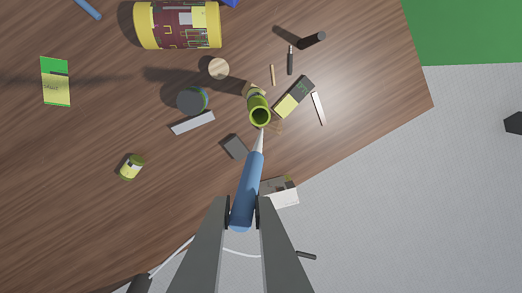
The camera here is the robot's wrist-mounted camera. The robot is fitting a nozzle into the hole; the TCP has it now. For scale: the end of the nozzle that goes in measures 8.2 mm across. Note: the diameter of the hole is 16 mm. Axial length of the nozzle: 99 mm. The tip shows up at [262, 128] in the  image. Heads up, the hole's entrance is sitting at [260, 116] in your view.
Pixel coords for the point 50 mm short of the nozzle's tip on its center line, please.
[253, 164]
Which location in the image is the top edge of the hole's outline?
[260, 107]
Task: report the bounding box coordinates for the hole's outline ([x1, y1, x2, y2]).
[251, 107, 268, 124]
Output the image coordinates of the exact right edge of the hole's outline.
[268, 116]
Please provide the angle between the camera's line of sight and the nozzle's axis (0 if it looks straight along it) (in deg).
28°
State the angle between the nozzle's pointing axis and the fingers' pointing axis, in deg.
14°
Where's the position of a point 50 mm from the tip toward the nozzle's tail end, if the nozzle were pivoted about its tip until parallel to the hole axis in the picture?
[267, 152]
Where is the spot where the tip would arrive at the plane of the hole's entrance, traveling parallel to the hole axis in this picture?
[260, 120]
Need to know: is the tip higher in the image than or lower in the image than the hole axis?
lower
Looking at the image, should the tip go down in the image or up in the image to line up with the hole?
up
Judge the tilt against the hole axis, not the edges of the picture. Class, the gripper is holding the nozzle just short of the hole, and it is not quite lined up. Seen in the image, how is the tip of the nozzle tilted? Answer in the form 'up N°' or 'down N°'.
up 10°
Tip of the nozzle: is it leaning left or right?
Right.
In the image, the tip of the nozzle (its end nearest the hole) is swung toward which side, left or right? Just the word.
right
